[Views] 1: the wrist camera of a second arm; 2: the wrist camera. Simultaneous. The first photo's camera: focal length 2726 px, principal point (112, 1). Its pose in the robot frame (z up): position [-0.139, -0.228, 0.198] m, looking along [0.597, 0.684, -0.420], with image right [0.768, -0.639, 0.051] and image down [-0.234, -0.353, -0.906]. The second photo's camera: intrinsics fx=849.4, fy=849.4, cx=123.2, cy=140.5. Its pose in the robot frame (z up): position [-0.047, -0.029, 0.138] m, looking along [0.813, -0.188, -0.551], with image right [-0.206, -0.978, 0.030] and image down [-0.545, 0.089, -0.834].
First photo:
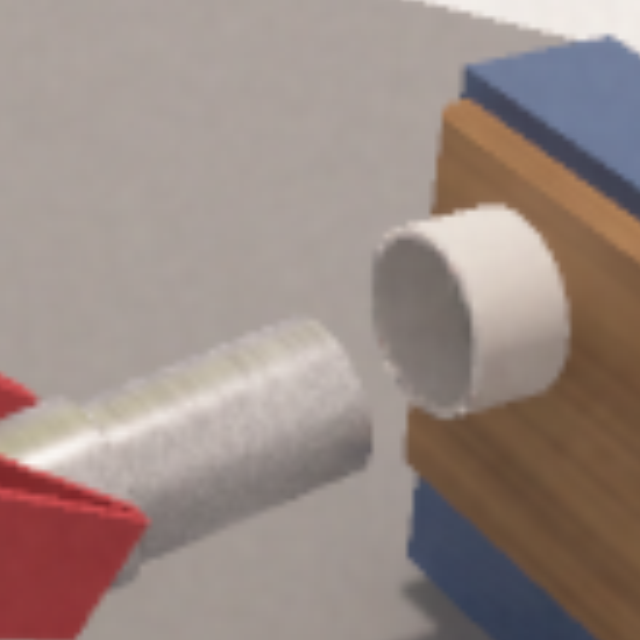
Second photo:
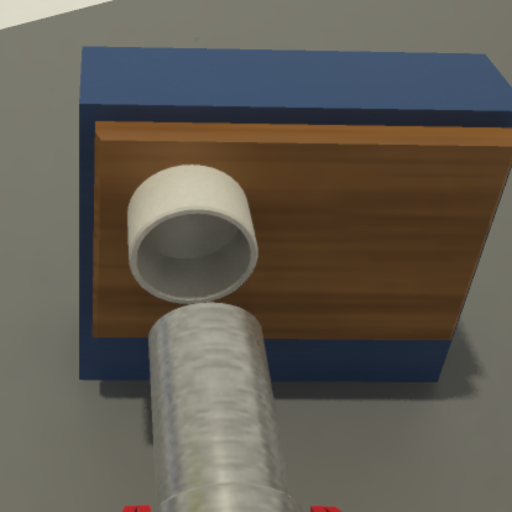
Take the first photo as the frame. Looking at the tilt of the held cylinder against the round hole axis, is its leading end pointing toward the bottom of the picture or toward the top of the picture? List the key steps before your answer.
Leading end at (325, 394)
20 mm back along its center line: (160, 462)
If it were straight, that would be at (159, 439)
The difference has a component of 22.4 px toward the bottom of the picture
At about 10.04 px/mm, that's 22.4 / 10.04 = 2.2 mm
Its tail end leans asin(2.2 / 20) = 6° that way, so its leading end points toward the top of the picture
Answer: up
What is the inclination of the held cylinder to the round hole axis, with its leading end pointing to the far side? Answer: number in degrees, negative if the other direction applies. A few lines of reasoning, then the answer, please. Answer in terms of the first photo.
Leading end at (325, 394)
20 mm back along its center line: (160, 462)
If it were straight, that would be at (159, 439)
The difference has a component of 6.9 px to the far side
At about 4.35 px/mm, that's 6.9 / 4.35 = 1.6 mm
Its tail end leans asin(1.6 / 20) = 5° that way, so its leading end points to the near side
Answer: -5
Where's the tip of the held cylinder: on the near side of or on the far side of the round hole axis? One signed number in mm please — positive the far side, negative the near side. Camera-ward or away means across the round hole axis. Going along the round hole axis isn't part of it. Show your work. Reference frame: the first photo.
The first photo: leading end at (325, 394), round hole at (422, 322)
The second photo: leading end at (205, 338), round hole at (193, 258)
Let g be the gap along the axis, d the offset away from the first photo's camera, and s the offset downward in the first photo
s ≈ 4.6 mm
In the first photo it looks 11.6 mm out along the axis: 0.85 g + 0.53 d = 11.6
In the second photo it looks 0.2 mm across the axis (right is positive): -0.88 d + 0.47 s = 0.2
Solving: g = 12.3 mm, d = 2.2 mm
Answer: 2.2
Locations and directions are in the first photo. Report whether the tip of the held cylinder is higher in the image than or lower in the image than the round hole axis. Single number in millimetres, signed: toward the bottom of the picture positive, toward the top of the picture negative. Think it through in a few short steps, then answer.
Leading end at (325, 394), round hole at (422, 322)
Gap along the axis ≈ 12.3 mm
Pushed straight in, it lands at (423, 367)
Its miss has a component of 43.9 px toward the bottom of the picture
Scale that way ≈ 9.55 px/mm
Offset = 43.9 / 9.55 = 4.6 mm
Answer: 4.6
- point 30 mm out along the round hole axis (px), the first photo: (177, 387)
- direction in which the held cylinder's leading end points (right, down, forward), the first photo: [0.87, -0.29, 0.40]
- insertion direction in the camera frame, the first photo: [0.87, -0.16, 0.46]
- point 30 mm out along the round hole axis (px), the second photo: (213, 412)
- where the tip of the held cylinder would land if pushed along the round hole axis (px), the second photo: (197, 281)
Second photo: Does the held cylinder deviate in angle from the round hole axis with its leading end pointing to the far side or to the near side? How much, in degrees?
near side, 8°
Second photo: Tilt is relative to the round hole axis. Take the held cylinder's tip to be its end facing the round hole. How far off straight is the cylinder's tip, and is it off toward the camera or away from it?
8°, toward the camera
